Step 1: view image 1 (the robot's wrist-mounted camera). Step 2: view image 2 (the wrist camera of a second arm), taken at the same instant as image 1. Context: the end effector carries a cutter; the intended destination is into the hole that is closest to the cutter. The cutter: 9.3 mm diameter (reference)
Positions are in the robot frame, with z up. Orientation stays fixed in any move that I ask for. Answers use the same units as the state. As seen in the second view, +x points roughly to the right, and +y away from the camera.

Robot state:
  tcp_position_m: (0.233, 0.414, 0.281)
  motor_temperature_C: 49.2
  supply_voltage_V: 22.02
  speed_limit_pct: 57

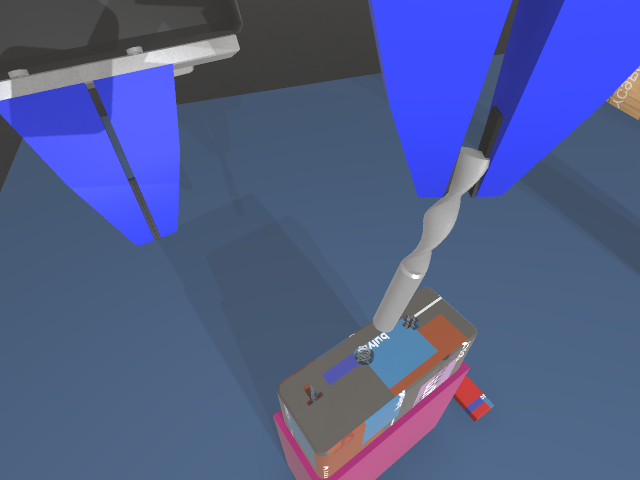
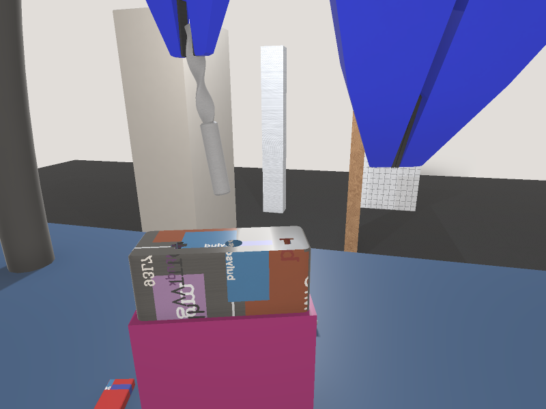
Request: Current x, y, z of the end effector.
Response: (0.233, 0.414, 0.281)
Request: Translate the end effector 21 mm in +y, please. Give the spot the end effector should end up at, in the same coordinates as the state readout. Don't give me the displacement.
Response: (0.233, 0.435, 0.281)
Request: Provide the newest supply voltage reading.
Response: 22.02 V
